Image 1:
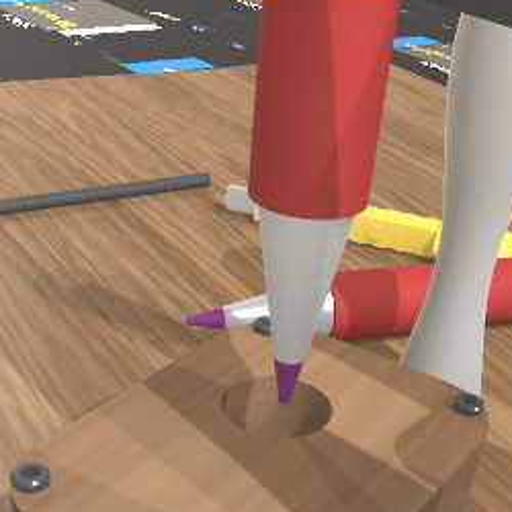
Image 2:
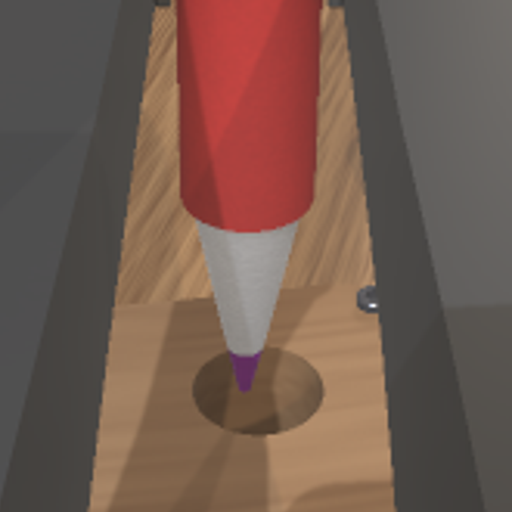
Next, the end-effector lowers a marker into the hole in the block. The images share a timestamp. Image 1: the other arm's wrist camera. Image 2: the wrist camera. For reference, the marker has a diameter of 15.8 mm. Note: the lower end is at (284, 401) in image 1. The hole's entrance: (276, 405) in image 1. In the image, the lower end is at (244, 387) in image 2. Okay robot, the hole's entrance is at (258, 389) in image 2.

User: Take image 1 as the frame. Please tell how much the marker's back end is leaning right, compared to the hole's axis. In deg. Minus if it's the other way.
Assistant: 0
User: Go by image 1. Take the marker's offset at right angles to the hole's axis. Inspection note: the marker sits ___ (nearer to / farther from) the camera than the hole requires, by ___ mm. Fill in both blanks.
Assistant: Nearer to, 3.3 mm
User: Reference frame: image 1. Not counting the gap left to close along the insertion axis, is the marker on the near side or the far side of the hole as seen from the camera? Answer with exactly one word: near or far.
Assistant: near
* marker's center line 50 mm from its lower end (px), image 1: (325, 45)
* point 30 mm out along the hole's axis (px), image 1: (297, 221)
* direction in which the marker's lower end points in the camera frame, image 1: [-0.08, 0.79, 0.60]
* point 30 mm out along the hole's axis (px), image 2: (262, 210)
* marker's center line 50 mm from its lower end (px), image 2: (248, 57)
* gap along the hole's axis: 3.0 mm
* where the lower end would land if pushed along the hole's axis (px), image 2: (244, 403)
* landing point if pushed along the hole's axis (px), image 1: (282, 417)
